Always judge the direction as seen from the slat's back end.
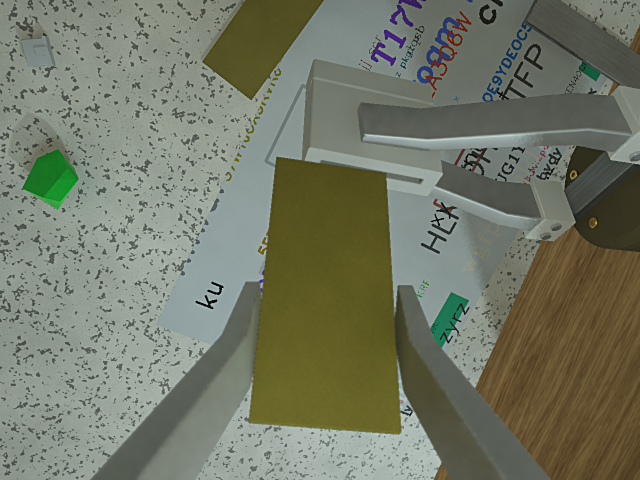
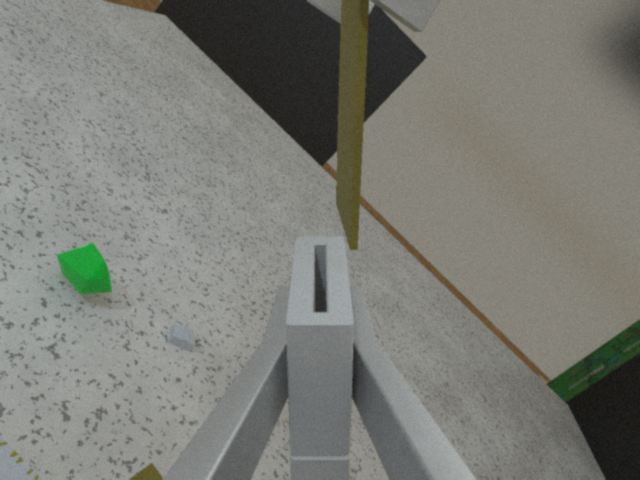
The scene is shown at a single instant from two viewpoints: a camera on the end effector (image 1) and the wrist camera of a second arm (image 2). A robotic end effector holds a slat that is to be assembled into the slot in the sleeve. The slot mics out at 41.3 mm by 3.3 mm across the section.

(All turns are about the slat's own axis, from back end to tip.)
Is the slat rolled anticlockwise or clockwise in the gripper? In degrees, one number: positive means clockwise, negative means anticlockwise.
11

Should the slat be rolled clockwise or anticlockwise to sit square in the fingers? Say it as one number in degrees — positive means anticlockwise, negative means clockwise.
11

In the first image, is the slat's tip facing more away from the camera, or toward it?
Away
